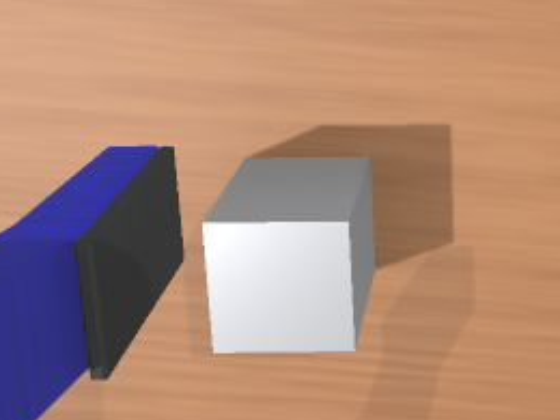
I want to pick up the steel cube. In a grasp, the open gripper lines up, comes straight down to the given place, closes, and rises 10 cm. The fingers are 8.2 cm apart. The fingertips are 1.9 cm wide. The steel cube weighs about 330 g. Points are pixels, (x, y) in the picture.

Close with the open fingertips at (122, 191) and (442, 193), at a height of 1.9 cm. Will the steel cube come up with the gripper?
Yes
